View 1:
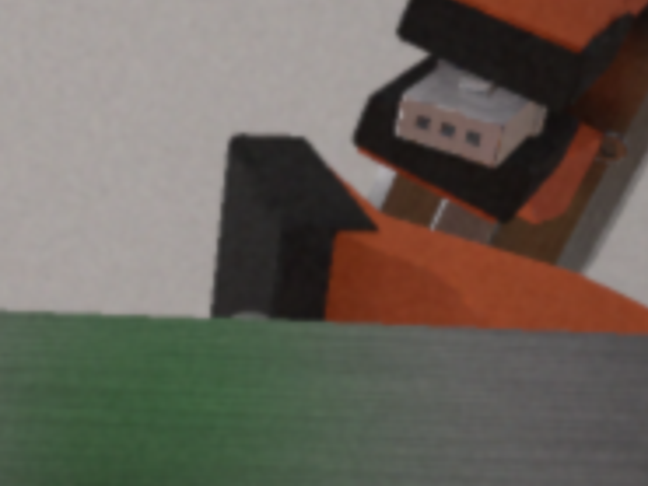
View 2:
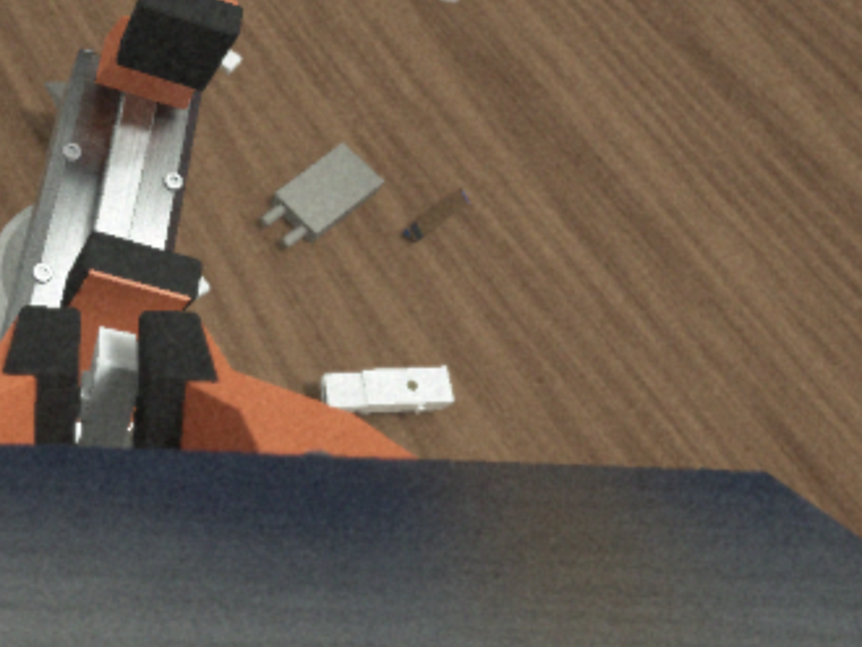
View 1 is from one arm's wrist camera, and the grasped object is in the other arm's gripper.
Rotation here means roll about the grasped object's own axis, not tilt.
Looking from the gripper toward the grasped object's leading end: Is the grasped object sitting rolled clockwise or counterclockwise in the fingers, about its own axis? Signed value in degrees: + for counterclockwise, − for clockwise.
-10
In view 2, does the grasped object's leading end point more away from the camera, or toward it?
away
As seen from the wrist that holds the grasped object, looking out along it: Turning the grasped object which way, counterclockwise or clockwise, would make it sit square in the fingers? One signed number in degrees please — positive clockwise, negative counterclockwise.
-10
